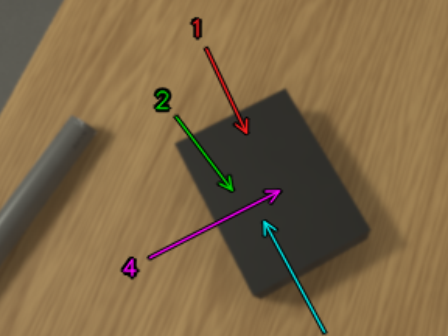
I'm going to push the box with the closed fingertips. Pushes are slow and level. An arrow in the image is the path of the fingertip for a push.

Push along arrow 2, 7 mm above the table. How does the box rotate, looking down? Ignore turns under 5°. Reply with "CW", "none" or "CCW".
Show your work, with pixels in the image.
The push goes from (176, 116) to (231, 189).
In the image, it goes mostly down.
The center of mass is at (273, 192).
The push's line passes left of the center of mass.
Pushing down, left of the center of mass, turns it counterclockwise.
Answer: CCW
